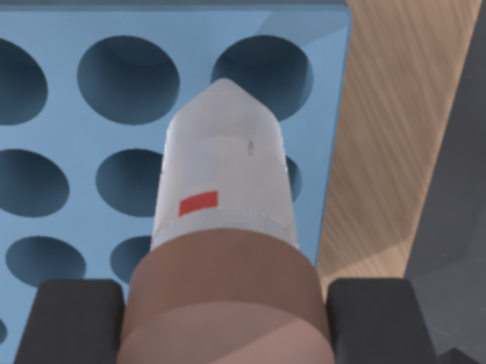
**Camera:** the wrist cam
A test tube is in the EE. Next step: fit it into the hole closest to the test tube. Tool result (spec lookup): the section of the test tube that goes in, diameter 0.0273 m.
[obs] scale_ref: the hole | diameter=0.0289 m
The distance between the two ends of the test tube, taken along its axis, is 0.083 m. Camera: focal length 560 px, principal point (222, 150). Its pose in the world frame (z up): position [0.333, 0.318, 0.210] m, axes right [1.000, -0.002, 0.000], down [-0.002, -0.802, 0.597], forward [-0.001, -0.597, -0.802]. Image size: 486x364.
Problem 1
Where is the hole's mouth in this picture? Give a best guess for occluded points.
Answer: (262, 82)

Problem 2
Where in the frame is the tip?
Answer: (223, 89)

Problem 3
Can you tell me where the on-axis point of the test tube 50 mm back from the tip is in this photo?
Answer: (224, 218)

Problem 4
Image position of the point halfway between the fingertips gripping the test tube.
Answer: (225, 310)

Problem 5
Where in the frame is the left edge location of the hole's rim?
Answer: (210, 85)

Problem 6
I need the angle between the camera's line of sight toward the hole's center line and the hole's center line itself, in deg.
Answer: 30°

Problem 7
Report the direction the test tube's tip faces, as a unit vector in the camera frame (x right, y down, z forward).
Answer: [0.00, -0.60, 0.80]

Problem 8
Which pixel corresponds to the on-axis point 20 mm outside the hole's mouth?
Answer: (266, 122)

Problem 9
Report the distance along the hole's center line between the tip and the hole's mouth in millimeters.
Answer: 6.2 mm

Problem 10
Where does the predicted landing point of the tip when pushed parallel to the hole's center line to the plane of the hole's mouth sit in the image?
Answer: (223, 78)

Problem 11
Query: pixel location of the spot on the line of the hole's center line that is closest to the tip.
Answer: (263, 93)

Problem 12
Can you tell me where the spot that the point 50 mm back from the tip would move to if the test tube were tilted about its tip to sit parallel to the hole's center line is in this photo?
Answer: (224, 218)

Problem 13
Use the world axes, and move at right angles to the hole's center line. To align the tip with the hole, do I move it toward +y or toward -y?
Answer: -y

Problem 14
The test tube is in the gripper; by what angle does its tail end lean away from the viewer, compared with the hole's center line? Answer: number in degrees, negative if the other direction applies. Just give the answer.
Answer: 0

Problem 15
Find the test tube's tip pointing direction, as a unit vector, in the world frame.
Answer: [0.00, 0.00, -1.00]

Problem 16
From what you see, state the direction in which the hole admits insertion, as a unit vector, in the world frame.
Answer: [0.00, 0.00, -1.00]

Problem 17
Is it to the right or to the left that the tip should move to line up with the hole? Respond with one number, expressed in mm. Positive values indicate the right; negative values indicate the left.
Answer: +10.6

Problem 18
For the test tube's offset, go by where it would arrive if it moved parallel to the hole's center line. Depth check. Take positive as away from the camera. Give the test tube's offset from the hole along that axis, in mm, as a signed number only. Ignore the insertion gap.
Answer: -2.2

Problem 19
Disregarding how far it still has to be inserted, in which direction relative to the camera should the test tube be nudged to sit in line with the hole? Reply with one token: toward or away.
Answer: away

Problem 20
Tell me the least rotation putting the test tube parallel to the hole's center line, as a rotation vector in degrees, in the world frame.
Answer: [0, 0, 0]

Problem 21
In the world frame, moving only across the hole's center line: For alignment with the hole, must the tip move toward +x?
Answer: Yes

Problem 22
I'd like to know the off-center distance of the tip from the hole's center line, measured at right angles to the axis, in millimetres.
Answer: 10.8 mm
